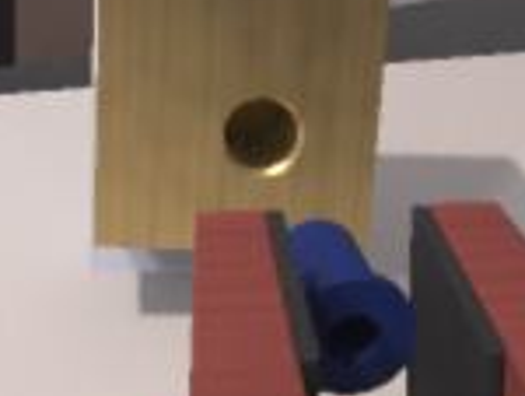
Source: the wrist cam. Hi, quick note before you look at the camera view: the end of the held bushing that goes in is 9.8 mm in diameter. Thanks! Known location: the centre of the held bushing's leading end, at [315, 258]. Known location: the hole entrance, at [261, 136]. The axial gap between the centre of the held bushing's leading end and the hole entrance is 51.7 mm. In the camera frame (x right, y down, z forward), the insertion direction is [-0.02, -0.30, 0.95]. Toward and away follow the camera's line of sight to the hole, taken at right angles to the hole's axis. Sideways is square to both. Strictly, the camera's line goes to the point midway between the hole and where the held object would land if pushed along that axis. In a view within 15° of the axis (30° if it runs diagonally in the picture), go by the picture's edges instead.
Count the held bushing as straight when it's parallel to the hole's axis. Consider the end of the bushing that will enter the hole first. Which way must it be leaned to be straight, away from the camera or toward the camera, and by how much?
Away from the camera, 5°

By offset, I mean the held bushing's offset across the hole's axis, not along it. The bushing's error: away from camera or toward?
Toward the camera.

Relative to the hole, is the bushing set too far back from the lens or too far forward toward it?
Too far forward toward the lens, 2.8 mm.

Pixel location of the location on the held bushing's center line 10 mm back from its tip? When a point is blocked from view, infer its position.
[336, 304]

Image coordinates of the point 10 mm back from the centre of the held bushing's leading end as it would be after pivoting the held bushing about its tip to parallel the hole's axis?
[330, 298]

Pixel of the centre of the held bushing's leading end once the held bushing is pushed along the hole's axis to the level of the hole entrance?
[261, 117]
